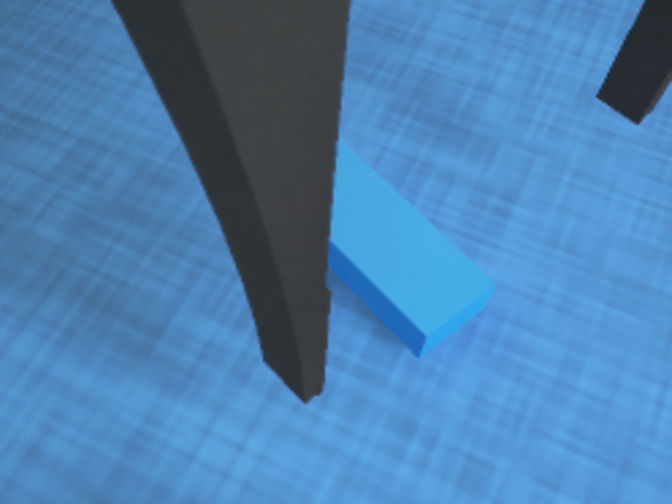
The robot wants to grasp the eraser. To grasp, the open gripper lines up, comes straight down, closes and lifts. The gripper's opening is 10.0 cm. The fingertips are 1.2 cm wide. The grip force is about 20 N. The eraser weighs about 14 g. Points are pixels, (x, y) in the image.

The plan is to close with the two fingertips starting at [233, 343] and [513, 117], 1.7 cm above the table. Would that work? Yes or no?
No
